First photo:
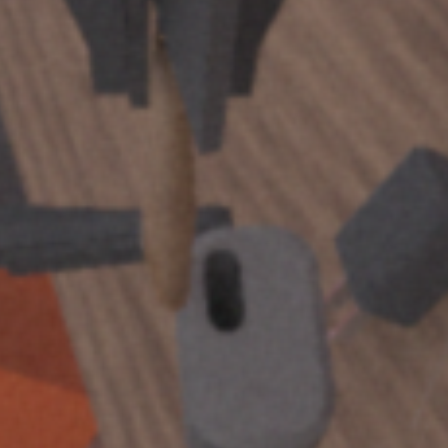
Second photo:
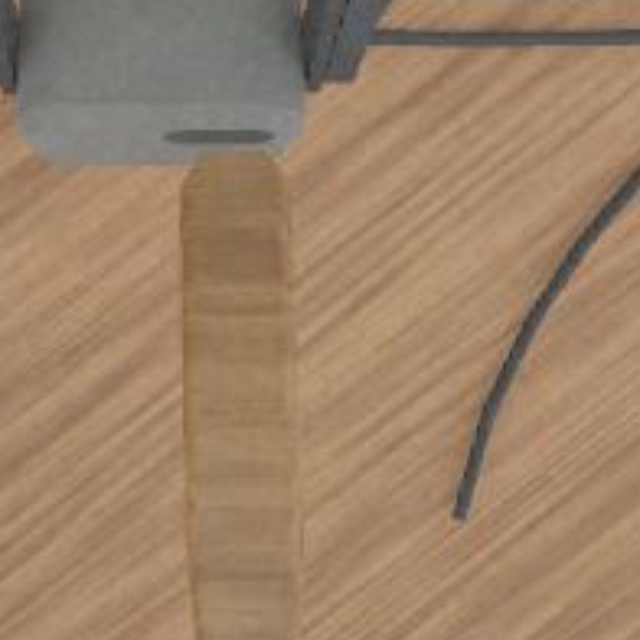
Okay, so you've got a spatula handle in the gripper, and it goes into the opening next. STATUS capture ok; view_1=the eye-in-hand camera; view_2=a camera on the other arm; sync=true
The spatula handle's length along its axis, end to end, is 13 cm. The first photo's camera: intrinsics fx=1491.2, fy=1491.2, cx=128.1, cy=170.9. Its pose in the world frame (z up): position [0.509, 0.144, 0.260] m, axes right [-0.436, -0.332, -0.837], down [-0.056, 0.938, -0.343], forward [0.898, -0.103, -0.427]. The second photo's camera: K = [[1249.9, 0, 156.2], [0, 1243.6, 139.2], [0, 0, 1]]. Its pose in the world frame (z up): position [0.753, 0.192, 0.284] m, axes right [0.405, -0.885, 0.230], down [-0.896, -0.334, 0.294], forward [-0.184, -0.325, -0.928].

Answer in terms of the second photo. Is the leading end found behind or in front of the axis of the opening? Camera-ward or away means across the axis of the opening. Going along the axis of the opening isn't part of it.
in front

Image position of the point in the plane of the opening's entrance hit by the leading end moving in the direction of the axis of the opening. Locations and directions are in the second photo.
(232, 116)

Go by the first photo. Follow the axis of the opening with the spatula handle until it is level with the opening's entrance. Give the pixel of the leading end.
(165, 287)

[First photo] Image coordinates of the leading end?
(165, 279)

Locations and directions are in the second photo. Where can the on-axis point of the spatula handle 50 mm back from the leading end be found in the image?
(245, 576)

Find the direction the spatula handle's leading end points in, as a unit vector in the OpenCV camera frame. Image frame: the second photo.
[-0.01, -0.96, 0.27]

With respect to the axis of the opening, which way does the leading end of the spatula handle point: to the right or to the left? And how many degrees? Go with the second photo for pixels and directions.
left, 1 degree

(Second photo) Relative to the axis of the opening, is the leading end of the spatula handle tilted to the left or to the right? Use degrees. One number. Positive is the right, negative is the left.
-1

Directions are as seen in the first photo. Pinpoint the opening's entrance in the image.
(223, 290)

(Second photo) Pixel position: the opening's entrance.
(218, 137)

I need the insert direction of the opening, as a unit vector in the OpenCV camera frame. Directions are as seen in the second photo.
[0.00, -0.96, 0.28]

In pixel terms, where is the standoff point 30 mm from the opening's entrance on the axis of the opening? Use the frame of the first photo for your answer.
(231, 233)

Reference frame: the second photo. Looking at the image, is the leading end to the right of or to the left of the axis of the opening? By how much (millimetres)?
right, 2 mm

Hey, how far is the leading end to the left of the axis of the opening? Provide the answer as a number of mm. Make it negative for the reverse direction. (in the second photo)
-2

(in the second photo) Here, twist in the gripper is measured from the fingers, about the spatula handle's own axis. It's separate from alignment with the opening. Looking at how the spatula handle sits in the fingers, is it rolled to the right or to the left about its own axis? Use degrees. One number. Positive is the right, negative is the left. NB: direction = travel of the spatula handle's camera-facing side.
-16

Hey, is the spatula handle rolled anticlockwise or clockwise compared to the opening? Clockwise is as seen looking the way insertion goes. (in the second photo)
anticlockwise

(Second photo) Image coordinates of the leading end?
(233, 153)

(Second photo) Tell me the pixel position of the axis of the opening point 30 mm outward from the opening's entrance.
(222, 364)

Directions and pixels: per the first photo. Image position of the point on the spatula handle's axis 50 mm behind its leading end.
(168, 167)

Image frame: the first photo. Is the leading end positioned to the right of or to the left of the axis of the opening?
left

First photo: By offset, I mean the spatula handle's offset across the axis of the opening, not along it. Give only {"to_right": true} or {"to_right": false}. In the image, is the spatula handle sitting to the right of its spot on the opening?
{"to_right": false}
